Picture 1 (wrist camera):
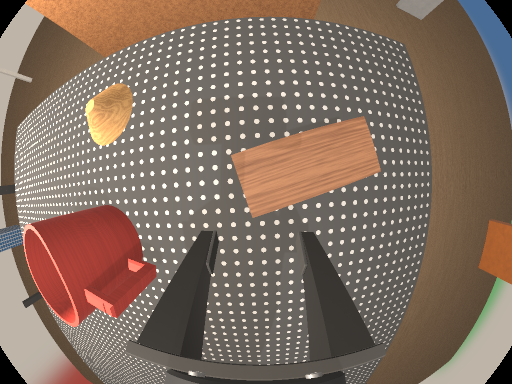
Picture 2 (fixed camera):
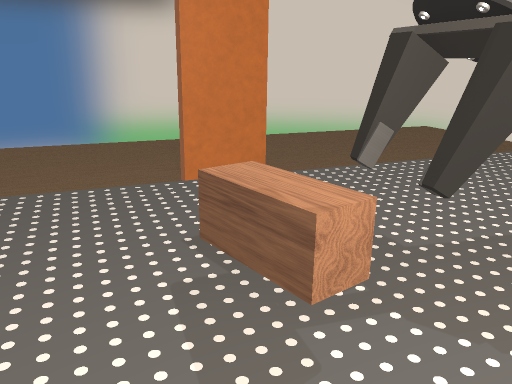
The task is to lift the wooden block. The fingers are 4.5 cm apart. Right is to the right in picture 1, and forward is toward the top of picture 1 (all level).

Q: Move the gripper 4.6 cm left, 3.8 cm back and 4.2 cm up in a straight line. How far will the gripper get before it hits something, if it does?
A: All the way
